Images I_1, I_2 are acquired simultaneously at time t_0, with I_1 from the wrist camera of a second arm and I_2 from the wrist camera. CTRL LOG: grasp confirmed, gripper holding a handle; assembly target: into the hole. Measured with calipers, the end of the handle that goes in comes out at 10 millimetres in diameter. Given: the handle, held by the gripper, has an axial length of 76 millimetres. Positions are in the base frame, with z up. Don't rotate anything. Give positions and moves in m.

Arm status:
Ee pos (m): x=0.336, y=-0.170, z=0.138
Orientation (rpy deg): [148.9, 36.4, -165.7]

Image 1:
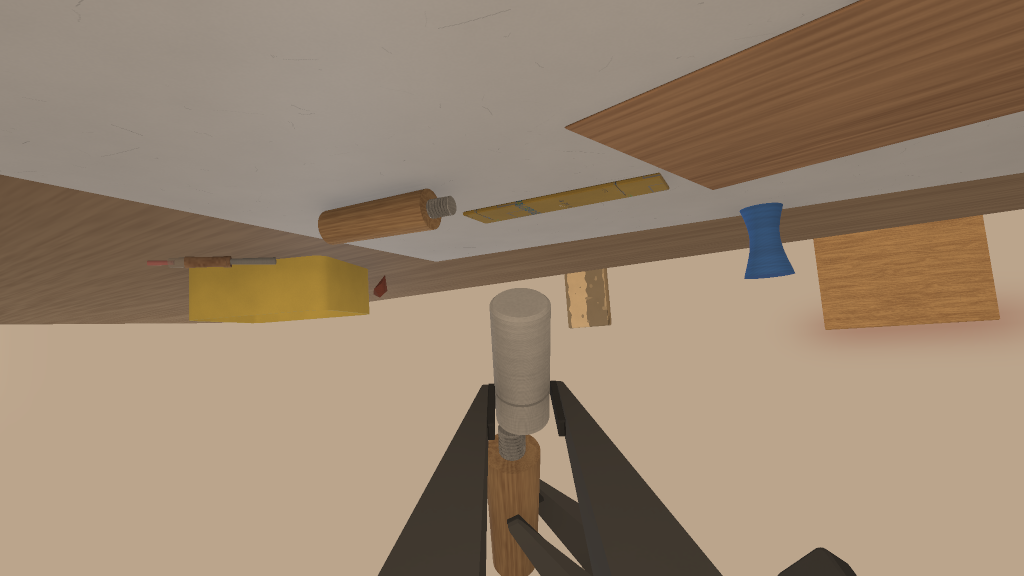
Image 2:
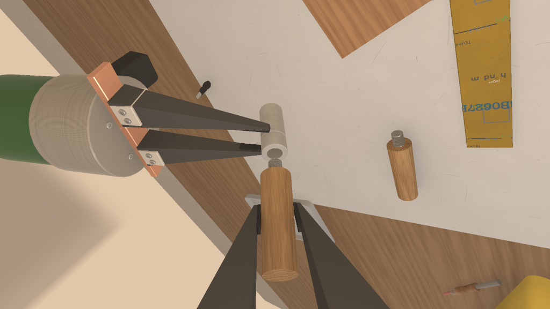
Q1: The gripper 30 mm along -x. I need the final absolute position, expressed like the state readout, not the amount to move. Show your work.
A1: Now at x=0.336, y=-0.170, z=0.138
Move by x=-0.030, y=0.000, z=0.000
x: 0.336 - 0.030 = 0.306
y: -0.170 + 0.000 = -0.170
z: 0.138 + 0.000 = 0.138
=> x=0.306, y=-0.170, z=0.138
